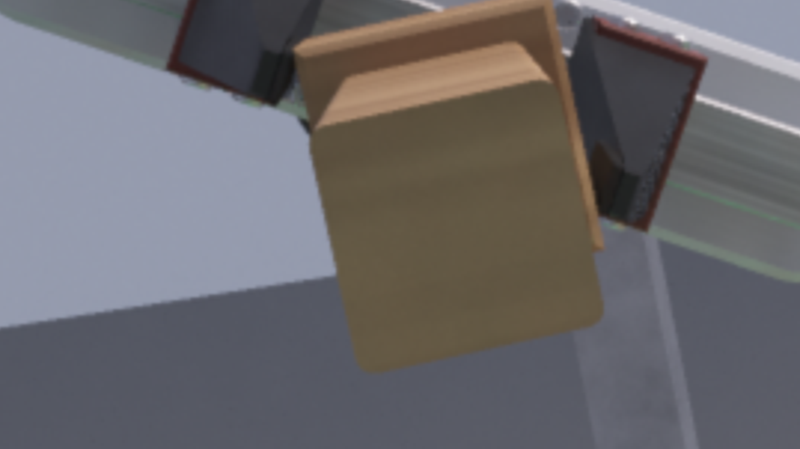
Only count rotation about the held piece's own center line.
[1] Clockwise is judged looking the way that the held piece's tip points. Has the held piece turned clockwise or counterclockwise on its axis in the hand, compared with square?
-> Clockwise
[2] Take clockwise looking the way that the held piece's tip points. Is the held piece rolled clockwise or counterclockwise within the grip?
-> Clockwise
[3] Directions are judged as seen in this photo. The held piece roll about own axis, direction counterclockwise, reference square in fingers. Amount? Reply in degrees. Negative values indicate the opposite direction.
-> 31
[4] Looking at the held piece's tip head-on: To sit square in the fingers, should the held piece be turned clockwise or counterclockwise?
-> Clockwise
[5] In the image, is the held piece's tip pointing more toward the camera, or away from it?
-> Toward
